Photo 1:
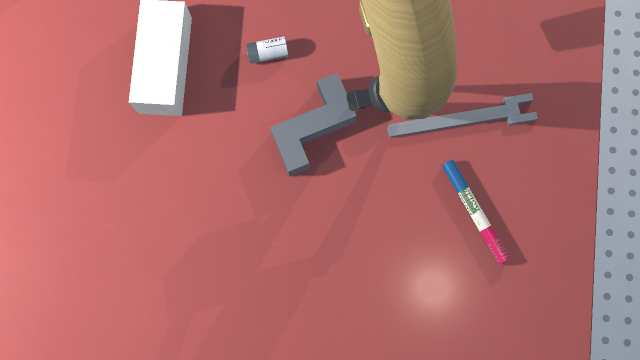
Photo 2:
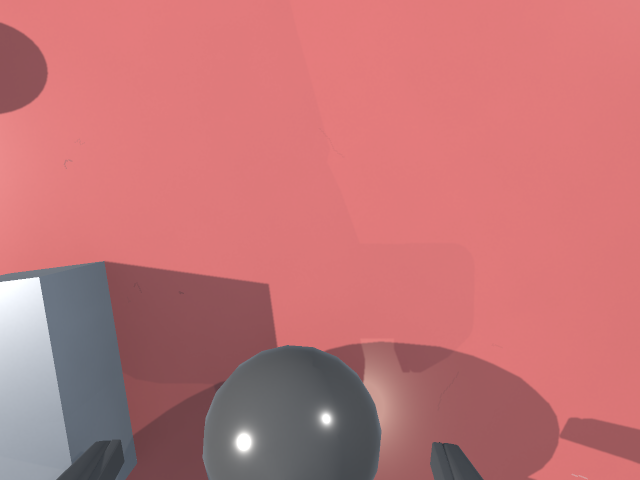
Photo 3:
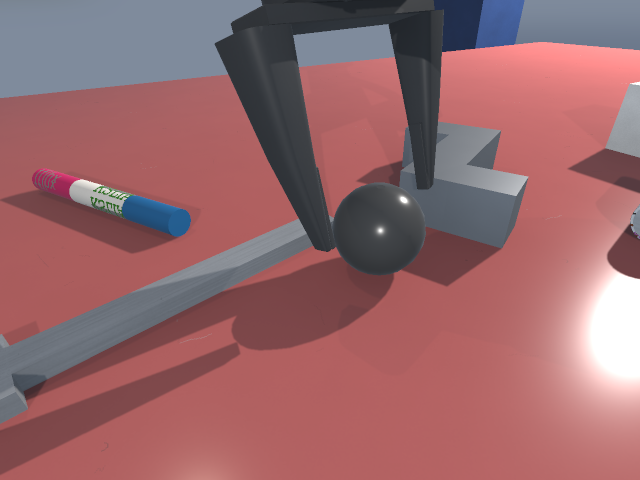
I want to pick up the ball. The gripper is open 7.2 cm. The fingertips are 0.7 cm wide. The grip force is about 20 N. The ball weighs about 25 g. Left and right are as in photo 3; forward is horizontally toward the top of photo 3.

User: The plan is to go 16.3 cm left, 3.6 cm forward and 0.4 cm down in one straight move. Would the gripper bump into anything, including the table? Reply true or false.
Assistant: false
